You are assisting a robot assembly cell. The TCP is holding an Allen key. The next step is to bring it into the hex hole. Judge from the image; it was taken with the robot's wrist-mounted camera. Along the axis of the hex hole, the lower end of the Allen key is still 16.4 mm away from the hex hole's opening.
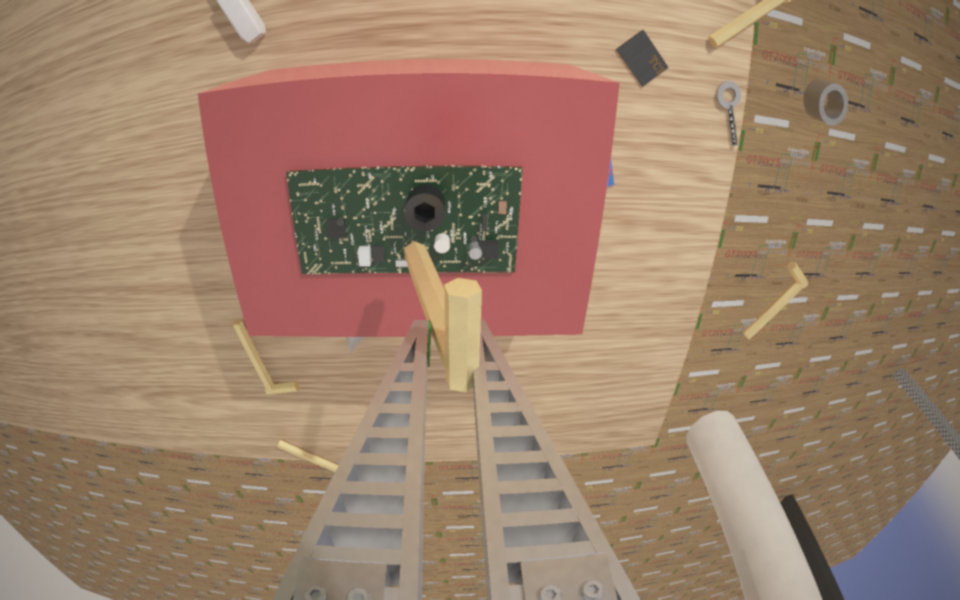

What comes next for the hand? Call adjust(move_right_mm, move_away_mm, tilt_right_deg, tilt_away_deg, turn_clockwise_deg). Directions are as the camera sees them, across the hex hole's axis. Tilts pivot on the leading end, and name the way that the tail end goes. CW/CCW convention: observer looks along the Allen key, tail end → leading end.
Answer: adjust(2.1, -11.3, -13, 3, 0)
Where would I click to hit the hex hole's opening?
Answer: [424, 212]
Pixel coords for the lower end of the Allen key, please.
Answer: [414, 251]
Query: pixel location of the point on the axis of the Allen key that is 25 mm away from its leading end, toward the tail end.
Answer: [425, 280]
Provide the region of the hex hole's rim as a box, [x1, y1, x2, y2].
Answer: [414, 202, 435, 223]
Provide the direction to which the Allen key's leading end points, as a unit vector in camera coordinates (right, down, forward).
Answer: [-0.28, -0.51, 0.81]
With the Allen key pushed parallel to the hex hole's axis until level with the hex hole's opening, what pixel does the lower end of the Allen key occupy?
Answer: [416, 235]
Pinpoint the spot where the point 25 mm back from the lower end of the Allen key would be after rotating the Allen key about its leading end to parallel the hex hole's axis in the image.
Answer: [410, 281]
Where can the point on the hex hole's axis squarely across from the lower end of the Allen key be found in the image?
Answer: [422, 227]
